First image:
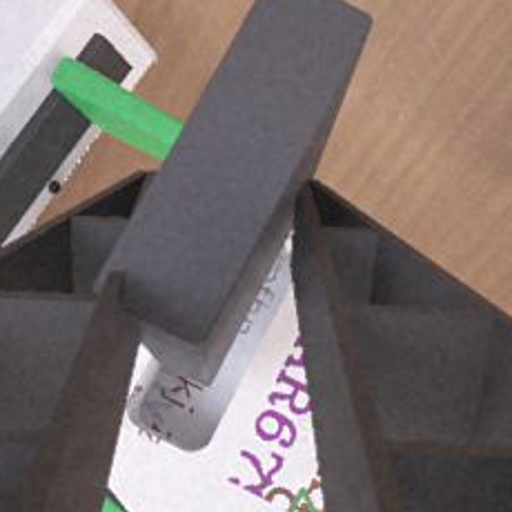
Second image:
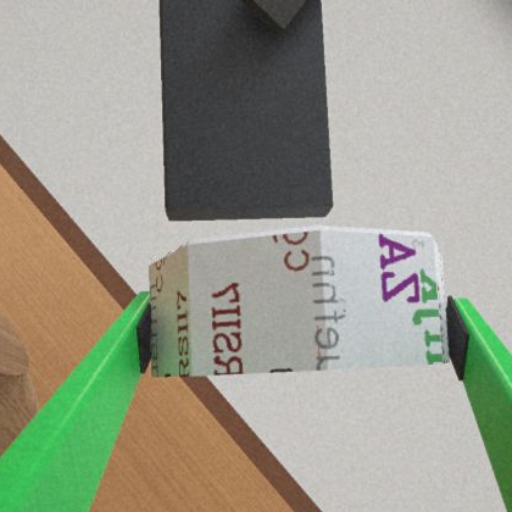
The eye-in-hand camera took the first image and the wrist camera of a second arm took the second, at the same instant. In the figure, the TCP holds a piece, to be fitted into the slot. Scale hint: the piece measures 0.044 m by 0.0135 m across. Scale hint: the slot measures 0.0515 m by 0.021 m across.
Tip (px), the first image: (229, 284)
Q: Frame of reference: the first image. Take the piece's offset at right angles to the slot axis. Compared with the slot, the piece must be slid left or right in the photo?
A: Left
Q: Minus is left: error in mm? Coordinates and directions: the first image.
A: 3.3 mm
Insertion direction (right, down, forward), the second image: [0.05, 0.99, -0.11]
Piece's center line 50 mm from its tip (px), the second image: (241, 37)
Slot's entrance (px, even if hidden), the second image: (290, 252)
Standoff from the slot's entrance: 10.5 mm
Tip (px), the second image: (249, 213)
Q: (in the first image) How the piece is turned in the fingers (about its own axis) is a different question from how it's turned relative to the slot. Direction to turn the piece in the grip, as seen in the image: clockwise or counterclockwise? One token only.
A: counterclockwise
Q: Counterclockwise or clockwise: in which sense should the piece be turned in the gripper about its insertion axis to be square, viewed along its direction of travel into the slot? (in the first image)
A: Counterclockwise
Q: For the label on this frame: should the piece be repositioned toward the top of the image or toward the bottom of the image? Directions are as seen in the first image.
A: Bottom
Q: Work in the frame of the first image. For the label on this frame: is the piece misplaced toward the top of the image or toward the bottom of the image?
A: Top
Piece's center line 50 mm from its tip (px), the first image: (233, 230)
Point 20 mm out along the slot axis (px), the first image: (212, 325)
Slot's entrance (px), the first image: (213, 336)
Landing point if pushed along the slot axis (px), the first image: (228, 292)
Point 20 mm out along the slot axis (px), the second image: (286, 180)
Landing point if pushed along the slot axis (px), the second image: (251, 252)
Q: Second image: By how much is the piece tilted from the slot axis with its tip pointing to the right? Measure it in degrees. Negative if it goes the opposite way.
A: 0
